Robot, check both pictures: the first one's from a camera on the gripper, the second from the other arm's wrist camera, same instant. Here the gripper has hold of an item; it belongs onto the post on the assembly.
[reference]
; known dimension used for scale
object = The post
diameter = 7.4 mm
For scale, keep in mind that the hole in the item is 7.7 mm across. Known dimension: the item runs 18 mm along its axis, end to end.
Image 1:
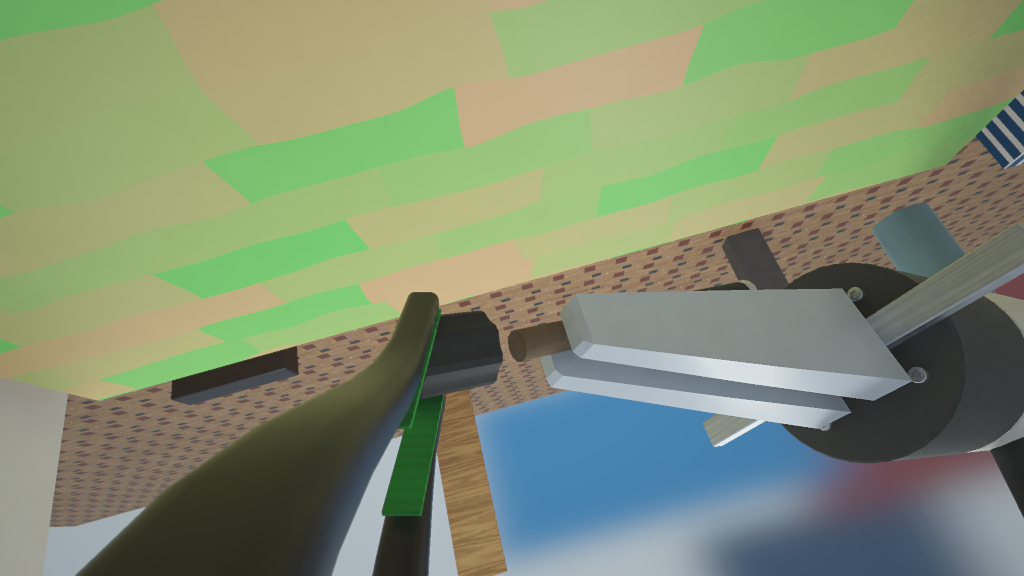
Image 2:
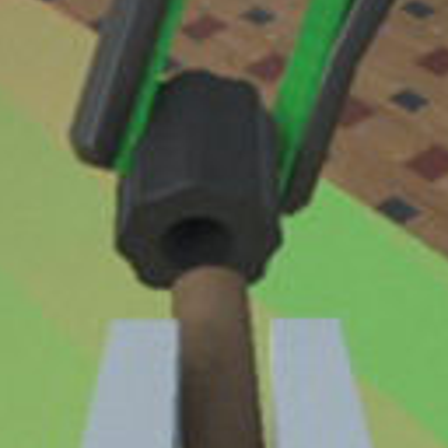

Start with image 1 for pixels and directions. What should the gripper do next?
Swing the item's back end 2.8° toward the bottom of the picture and 2.6° further from the camera, pivoting on its leading end. Shift the item 1 mm toward the bottom of the picture and 1 mm nearer to the camera. Then slide it straight on.
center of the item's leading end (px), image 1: [482, 348]
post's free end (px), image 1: [517, 346]
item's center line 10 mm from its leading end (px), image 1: [441, 354]
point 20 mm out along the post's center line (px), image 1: [437, 364]
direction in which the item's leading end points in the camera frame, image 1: [0.81, -0.07, 0.58]
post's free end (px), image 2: [210, 293]
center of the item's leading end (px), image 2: [198, 244]
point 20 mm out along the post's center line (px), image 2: [197, 150]
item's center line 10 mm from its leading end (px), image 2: [198, 176]
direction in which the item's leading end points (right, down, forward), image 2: [-0.01, 0.80, -0.60]
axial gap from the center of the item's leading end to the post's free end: 8 mm
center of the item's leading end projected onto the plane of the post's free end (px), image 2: [203, 306]
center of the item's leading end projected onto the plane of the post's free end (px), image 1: [512, 341]
